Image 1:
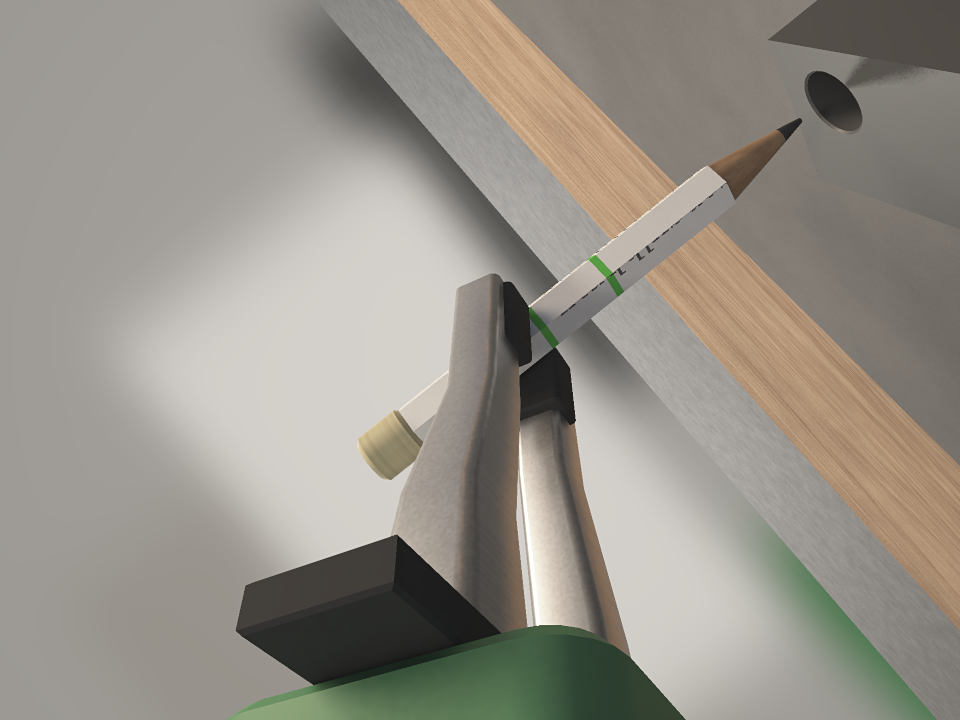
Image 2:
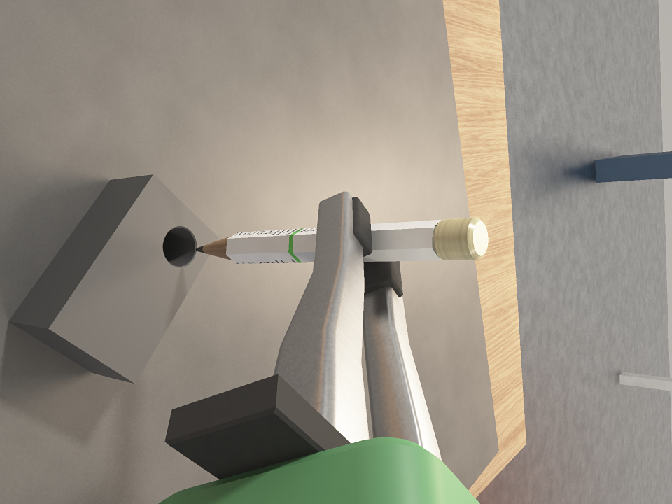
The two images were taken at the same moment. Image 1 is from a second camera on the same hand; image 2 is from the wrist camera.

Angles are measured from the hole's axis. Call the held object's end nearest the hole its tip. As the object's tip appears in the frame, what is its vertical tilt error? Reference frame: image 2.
Tip tilted down
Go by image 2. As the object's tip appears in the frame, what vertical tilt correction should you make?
Tip tilted up
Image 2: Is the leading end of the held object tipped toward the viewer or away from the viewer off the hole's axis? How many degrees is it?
0°
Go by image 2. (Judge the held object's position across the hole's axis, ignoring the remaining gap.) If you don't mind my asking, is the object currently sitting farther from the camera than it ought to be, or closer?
farther
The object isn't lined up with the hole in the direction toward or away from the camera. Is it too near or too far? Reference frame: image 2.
Too far
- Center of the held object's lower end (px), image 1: [800, 120]
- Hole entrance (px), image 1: [832, 103]
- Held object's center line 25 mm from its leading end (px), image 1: [699, 200]
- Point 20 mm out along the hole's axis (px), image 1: [754, 166]
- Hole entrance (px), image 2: [180, 246]
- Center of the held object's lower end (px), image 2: [196, 249]
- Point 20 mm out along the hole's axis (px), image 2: [217, 247]
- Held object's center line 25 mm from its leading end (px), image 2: [246, 247]
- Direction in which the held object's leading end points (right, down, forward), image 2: [-0.78, 0.03, 0.62]
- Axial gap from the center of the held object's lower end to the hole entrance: 7.5 mm
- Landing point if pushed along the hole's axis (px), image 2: [183, 249]
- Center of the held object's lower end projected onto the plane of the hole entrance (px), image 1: [830, 96]
